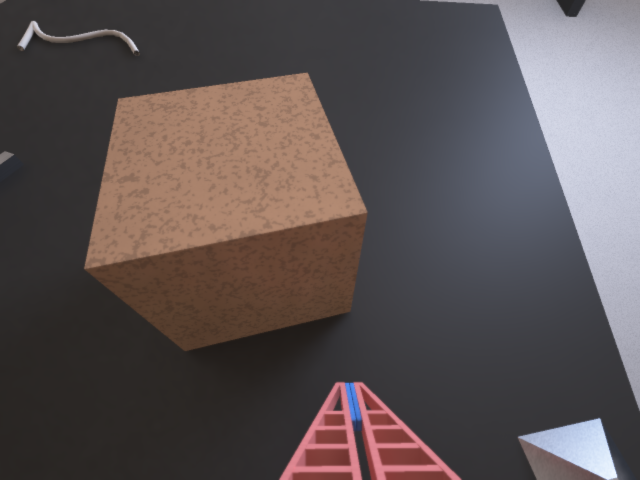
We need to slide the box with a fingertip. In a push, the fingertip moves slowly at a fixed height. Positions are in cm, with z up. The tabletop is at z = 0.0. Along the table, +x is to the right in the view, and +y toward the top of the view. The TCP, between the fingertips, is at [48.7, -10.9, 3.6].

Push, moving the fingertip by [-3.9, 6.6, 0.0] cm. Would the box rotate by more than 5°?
No.

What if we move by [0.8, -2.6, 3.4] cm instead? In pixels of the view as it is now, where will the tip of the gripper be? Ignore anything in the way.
[389, 463]

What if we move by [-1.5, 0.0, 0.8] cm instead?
[312, 383]

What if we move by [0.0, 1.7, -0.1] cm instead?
[347, 346]

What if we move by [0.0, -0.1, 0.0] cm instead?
[349, 389]
